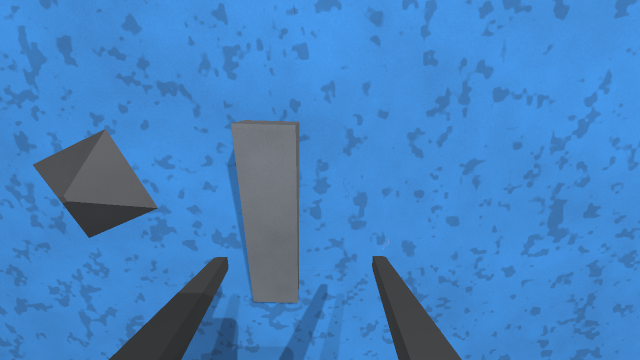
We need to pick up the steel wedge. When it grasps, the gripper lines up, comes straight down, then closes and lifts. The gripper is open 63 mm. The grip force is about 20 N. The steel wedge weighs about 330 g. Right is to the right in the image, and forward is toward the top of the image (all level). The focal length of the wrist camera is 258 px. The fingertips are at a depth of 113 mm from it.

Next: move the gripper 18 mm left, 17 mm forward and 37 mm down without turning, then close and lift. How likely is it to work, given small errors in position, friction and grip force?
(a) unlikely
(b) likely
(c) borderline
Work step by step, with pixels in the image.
Open fingertips: (216, 196) and (329, 195)
Their height above the table: 6 mm
Way in: clear.
The fingers overlap it by 10 mm from their tips.
Width at the pads: 29 mm
Once gripped, the pads press on it head-on.
Weight: about 330 g
Center of mass: (271, 201), 3 mm horizontally from the middle of where it's gripped
The pads can hold that.
Answer: b
